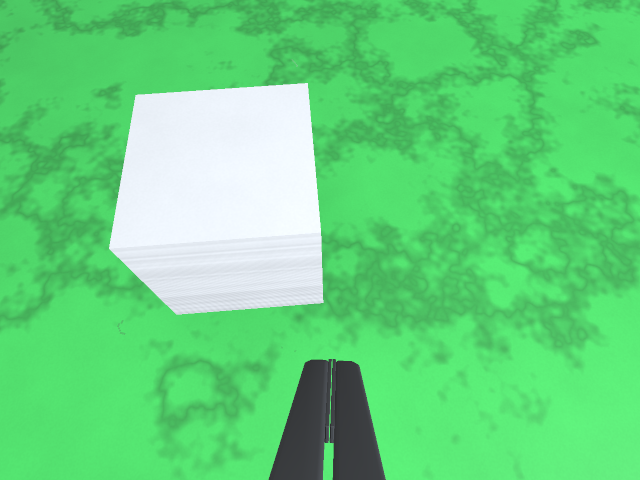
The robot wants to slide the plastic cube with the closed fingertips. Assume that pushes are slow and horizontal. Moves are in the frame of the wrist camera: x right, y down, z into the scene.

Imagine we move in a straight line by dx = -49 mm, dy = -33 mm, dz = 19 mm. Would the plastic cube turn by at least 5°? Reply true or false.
true

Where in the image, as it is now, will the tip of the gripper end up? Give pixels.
[174, 242]

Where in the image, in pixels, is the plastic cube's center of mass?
[237, 207]

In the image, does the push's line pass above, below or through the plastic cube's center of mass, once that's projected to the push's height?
Below it

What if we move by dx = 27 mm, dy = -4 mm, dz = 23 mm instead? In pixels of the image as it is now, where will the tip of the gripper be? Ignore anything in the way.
[414, 333]

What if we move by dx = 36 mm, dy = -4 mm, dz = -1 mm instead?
[468, 351]

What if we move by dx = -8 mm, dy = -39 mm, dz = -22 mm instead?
[298, 217]

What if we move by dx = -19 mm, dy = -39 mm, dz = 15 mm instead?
[268, 225]

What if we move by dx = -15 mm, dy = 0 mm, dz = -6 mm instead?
[273, 373]

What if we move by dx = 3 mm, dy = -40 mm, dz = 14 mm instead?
[340, 221]

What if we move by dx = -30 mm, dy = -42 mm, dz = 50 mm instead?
[251, 218]
